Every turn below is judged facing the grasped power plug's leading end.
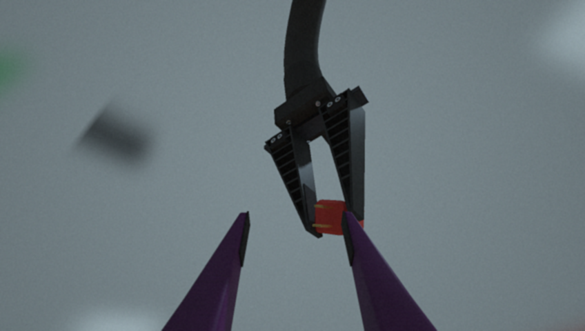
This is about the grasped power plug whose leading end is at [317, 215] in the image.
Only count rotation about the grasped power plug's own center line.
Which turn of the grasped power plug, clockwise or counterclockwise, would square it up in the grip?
counterclockwise
